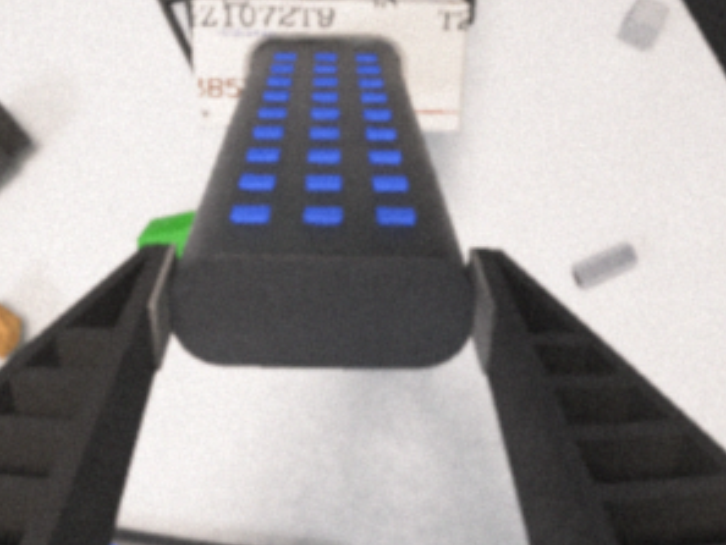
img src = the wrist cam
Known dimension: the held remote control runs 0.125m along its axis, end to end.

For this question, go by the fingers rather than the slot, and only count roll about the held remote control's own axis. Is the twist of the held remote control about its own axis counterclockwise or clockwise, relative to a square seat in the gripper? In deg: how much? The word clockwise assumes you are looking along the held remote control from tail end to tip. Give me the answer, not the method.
0.0 deg
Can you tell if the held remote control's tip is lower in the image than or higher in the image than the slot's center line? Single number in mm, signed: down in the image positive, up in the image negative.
0.0
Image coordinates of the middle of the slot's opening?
(325, 72)
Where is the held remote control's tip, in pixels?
(325, 75)
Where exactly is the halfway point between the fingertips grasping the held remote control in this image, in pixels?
(322, 276)
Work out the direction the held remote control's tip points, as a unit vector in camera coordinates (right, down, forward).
[-0.03, -0.40, 0.92]
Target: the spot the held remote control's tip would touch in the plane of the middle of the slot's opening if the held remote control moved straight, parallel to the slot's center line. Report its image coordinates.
(325, 72)
